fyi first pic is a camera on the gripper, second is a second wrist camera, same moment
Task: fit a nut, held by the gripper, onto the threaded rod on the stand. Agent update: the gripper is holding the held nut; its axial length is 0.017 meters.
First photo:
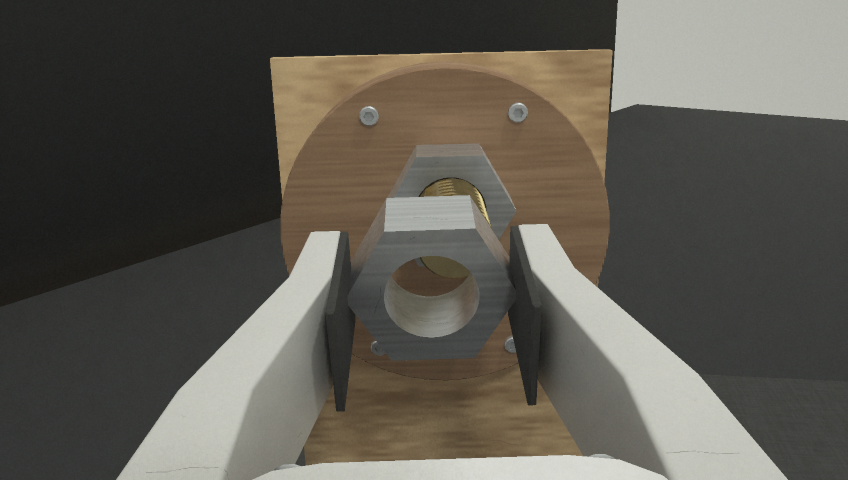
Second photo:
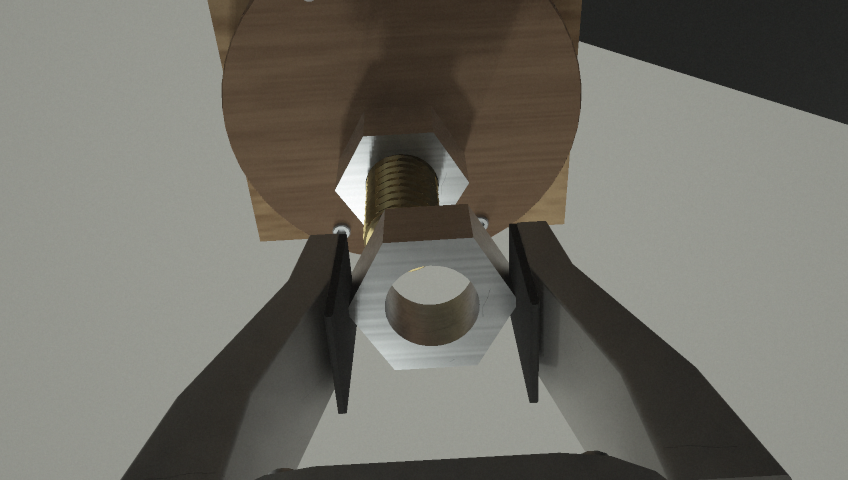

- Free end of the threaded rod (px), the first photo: [454, 243]
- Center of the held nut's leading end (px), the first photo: [429, 259]
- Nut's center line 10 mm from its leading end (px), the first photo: [430, 281]
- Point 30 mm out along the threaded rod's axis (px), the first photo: [461, 291]
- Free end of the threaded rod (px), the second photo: [403, 243]
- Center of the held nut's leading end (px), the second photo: [430, 268]
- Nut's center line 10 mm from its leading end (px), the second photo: [431, 290]
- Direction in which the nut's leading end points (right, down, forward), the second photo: [-0.01, -0.46, 0.89]
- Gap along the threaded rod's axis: 10.6 mm
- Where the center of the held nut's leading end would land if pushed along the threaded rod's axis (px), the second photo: [428, 241]
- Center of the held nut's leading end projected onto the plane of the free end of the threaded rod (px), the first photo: [429, 244]
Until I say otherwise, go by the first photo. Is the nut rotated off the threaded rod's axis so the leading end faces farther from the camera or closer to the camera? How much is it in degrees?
8.4 degrees closer
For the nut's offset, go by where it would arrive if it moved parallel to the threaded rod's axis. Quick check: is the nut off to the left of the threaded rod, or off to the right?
It's off to the left.
